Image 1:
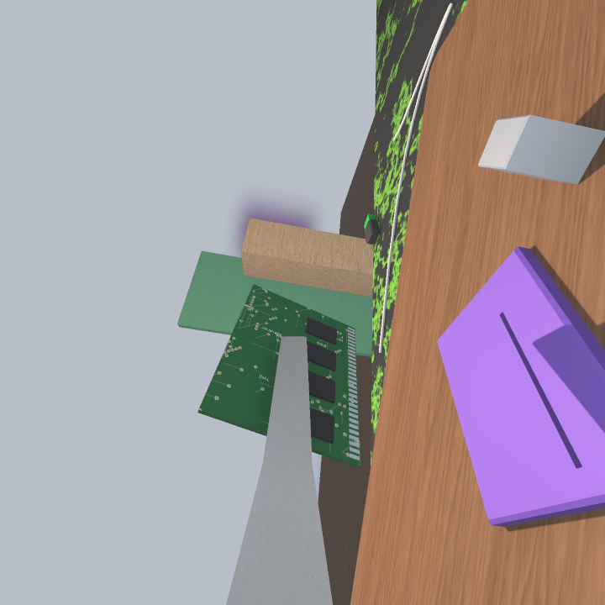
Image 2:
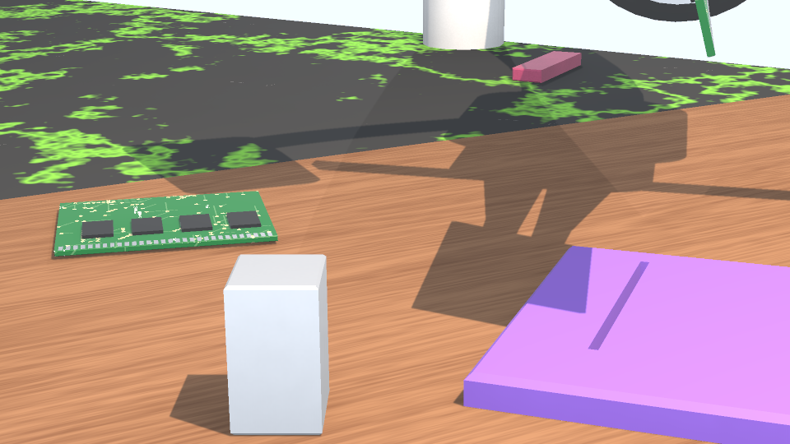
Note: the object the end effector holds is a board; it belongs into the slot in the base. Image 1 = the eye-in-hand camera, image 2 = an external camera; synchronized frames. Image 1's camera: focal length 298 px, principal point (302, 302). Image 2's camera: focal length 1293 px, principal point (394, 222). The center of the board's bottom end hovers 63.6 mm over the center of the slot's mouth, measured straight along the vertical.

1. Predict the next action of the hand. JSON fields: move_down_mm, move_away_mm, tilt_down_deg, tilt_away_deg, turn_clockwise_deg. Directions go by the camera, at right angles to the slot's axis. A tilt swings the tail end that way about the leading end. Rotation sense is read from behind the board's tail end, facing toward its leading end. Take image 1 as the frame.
{"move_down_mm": -12.9, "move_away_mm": -9.7, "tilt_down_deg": 13, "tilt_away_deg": 9, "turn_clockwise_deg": 8}
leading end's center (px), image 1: (356, 383)
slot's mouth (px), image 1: (532, 375)
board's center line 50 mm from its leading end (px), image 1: (233, 334)
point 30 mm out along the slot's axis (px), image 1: (456, 363)
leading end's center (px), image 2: (707, 25)
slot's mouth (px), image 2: (621, 301)
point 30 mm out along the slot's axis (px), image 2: (626, 175)
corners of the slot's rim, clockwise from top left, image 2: (640, 261), (649, 262), (598, 349), (588, 348)
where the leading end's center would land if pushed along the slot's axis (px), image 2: (691, 301)
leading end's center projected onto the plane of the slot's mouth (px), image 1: (511, 406)

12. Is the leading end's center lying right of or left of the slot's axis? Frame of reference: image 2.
right

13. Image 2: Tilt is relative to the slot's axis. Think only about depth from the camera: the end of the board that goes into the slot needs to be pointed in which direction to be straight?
Toward the camera

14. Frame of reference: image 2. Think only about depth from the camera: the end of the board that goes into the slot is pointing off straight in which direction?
Away from the camera
